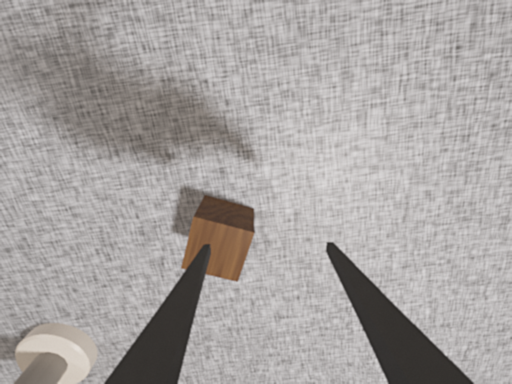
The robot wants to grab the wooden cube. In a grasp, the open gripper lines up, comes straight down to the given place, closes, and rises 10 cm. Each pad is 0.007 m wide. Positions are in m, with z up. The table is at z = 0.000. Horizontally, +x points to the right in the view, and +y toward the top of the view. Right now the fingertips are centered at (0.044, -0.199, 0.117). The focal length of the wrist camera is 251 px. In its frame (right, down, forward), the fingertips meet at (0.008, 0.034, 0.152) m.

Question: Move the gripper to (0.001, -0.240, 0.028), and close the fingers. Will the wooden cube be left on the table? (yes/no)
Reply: no

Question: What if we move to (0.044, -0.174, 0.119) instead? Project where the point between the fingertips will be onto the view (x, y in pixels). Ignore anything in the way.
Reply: (269, 209)

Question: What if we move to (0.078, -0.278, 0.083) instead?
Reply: (304, 306)

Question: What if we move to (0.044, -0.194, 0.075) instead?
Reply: (265, 211)

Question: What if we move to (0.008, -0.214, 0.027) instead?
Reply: (224, 210)
